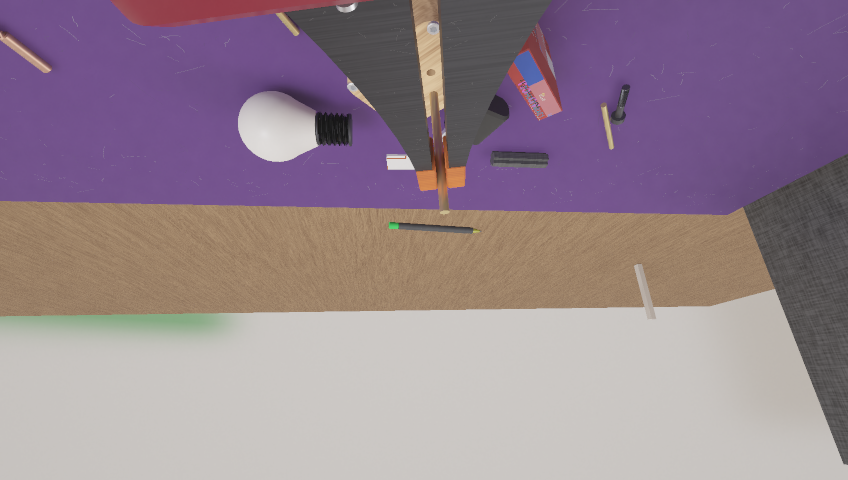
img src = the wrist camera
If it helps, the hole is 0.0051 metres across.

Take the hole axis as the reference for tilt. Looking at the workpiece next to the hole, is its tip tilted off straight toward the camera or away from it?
Its tip is tilted off toward the camera.
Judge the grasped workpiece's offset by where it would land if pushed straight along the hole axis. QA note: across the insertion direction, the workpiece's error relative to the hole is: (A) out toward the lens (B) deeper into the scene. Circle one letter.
A
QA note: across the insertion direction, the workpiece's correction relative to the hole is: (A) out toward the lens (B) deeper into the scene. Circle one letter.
B
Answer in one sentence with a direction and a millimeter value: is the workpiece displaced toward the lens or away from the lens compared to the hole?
It is displaced 3.3 mm toward the lens.
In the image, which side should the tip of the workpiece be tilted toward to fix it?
Right
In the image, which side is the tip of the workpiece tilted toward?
Left
